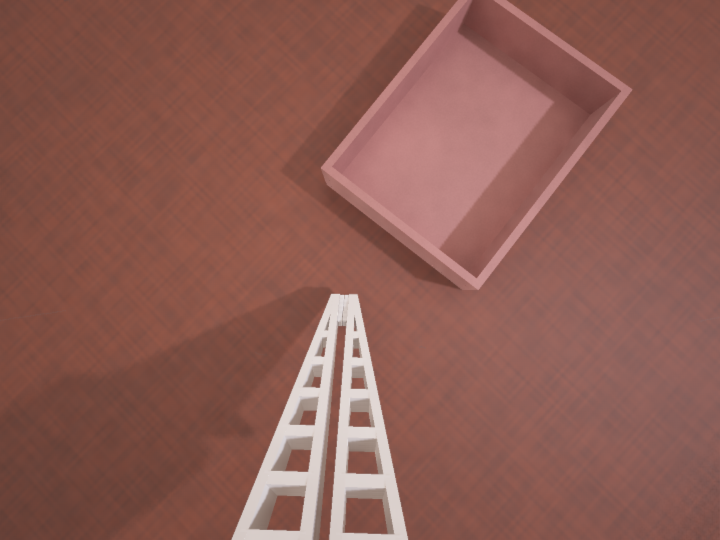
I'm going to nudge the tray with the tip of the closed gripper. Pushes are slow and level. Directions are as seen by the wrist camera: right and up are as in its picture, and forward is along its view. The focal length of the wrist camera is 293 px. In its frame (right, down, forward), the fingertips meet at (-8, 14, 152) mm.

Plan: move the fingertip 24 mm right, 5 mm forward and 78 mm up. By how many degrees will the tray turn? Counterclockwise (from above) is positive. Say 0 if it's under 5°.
-17
